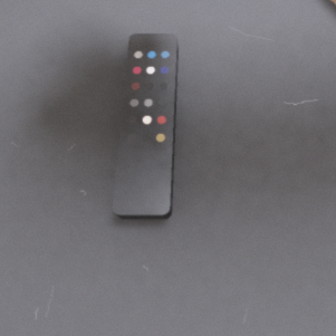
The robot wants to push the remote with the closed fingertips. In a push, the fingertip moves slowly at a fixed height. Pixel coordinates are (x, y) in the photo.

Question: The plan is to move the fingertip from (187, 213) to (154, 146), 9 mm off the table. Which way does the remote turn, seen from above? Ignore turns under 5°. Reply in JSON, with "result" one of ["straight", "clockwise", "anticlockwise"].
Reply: {"result": "clockwise"}
